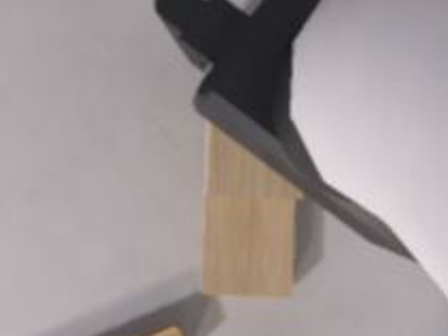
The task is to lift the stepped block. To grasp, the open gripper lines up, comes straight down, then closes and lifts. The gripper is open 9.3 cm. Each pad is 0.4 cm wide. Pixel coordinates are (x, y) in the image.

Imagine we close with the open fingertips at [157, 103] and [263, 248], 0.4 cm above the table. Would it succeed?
No.
